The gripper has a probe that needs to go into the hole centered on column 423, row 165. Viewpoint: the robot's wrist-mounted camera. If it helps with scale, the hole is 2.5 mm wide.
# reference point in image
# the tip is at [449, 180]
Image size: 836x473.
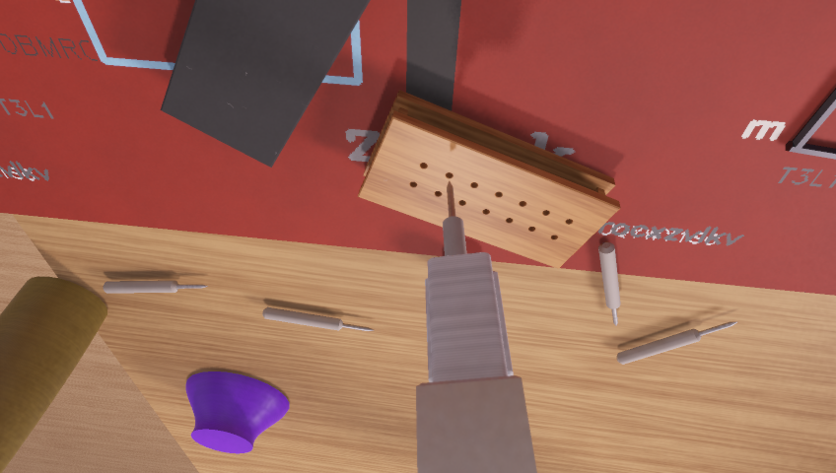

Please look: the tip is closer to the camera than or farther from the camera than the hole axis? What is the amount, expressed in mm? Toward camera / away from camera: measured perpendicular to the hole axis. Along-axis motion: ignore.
1.7 mm closer
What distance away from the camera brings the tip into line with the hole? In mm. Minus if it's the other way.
+1.7
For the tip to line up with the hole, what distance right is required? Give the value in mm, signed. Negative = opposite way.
-8.8
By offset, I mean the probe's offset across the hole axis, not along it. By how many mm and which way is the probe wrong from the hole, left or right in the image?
8.8 mm right
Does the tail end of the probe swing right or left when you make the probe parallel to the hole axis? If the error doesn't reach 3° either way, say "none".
left
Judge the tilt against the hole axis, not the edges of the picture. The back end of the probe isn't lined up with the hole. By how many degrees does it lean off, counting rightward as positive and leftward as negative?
+7°
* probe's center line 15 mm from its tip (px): [452, 215]
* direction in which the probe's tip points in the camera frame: [-0.02, -0.75, 0.67]
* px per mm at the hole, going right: 3.0
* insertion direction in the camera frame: [0.11, -0.73, 0.67]
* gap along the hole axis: 7.8 mm
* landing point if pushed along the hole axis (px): [450, 165]
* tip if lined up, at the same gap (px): [421, 181]
